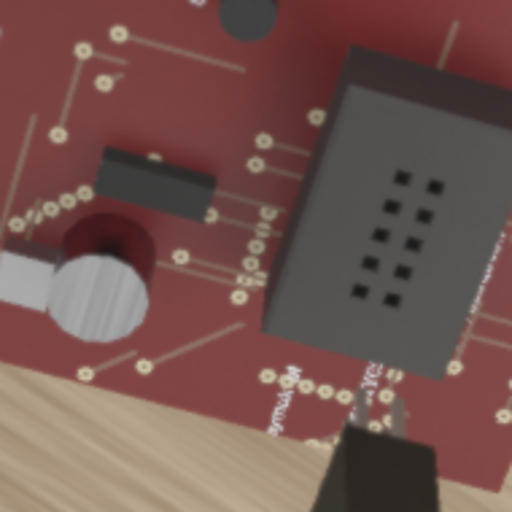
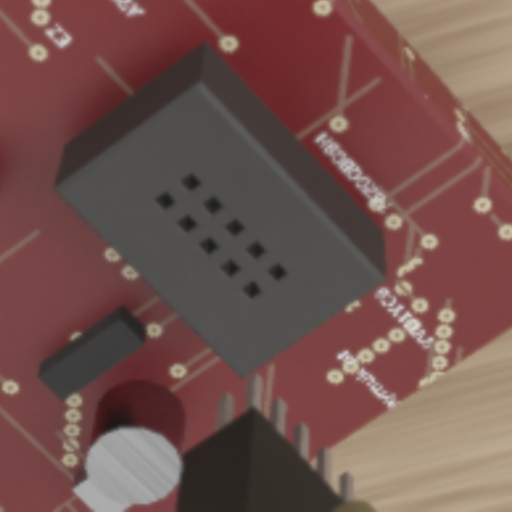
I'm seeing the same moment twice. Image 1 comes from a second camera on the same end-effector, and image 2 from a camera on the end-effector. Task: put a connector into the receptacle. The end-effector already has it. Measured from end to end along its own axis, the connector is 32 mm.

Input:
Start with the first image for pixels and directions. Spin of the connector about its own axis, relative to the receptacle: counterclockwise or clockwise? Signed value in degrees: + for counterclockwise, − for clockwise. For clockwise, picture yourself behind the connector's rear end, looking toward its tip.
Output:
-1
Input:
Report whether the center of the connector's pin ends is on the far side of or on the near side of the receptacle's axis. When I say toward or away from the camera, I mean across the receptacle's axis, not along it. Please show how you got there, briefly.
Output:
The first image: tip at [355, 458], receptacle at [397, 241]
The second image: tip at [286, 437], receptacle at [221, 238]
Let g be the gap along the axis, d the offset away from the first image's camera, and s the offset to the right in the first image
s ≈ -3.0 mm
In the first image it looks 14.3 mm out along the axis: 0.55 g + 0.84 d + 0.02 s = 14.3
In the second image it looks 5.8 mm across the axis (right is positive): 0.89 d + 0.46 s = 5.8
Solving: g = 13.8 mm, d = 8.1 mm
Answer: Far side
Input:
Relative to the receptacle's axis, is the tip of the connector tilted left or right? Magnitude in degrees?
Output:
Left, 1 deg
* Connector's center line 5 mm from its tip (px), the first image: [356, 508]
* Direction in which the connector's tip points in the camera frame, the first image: [-0.03, -0.30, 0.95]
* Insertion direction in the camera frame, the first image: [0.00, -0.33, 0.94]
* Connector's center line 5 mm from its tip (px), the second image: [284, 486]
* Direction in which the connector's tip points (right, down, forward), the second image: [0.01, -0.30, 0.95]
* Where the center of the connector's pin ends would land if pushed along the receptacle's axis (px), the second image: [289, 315]
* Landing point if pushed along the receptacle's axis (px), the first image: [356, 333]
